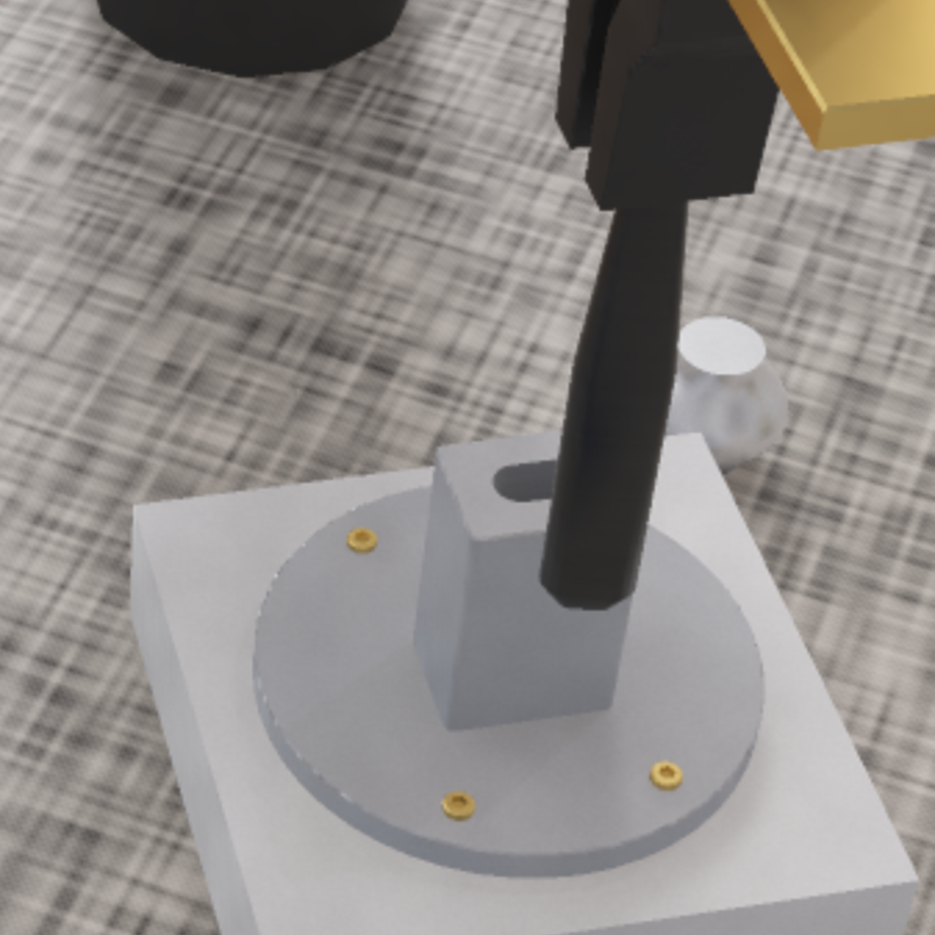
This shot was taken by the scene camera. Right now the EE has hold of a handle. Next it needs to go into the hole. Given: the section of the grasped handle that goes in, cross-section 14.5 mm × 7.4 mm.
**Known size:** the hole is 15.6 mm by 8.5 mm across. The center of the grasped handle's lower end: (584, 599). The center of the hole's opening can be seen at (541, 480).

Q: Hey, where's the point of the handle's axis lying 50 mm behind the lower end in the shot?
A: (627, 351)
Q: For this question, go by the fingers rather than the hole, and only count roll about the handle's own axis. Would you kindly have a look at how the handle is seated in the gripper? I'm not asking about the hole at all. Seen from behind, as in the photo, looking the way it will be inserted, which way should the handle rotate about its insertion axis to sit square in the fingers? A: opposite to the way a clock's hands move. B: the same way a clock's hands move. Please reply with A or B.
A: A
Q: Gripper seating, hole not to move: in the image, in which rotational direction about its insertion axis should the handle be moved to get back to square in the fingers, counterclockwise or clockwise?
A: Counterclockwise
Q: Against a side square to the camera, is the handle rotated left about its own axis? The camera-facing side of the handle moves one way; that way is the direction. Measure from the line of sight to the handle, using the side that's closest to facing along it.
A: no
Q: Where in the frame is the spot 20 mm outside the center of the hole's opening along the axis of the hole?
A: (555, 386)
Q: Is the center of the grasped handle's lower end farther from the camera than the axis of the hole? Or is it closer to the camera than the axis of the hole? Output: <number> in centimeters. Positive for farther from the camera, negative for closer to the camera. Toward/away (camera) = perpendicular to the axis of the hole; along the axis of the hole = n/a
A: -2.7
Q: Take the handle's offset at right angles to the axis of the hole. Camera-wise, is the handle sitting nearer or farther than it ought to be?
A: nearer
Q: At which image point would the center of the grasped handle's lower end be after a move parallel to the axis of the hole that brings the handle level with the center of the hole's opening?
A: (582, 610)
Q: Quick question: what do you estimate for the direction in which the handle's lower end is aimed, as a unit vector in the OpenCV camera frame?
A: [-0.01, 0.73, 0.69]
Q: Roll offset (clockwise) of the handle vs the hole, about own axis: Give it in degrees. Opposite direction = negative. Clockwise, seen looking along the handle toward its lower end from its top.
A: 16
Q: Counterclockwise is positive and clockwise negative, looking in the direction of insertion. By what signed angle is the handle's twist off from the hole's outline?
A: -16°
